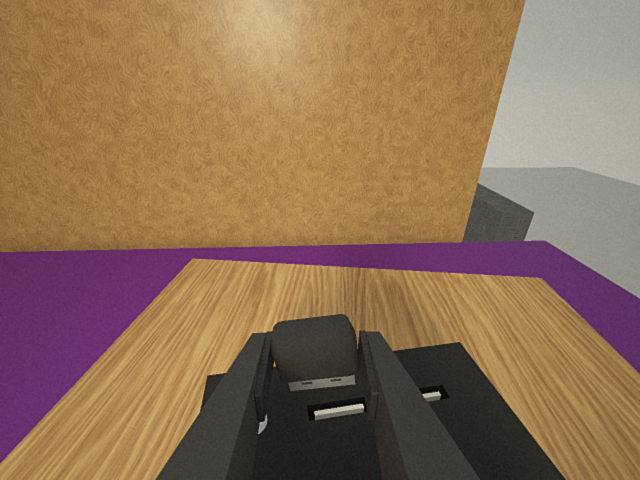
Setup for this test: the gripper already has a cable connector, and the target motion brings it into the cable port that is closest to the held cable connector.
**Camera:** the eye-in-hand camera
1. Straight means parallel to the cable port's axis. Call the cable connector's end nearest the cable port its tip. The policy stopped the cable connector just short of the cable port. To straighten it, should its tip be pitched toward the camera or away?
Its tip should be pitched toward the camera.
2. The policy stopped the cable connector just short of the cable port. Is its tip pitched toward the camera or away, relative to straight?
Its tip is pitched away from the camera.
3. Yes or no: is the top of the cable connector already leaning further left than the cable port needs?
yes
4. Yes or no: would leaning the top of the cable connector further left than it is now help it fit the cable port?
no
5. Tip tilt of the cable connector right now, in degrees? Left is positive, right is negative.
-8°
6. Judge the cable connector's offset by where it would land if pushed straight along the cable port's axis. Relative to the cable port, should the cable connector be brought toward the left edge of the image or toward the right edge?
It should be brought toward the right edge.
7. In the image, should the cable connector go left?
No
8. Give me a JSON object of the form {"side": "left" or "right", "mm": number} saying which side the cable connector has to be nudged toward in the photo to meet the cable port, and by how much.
{"side": "right", "mm": 6.3}
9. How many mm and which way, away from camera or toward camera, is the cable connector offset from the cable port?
2.6 mm away from the camera.
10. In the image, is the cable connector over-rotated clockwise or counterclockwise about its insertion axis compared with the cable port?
clockwise
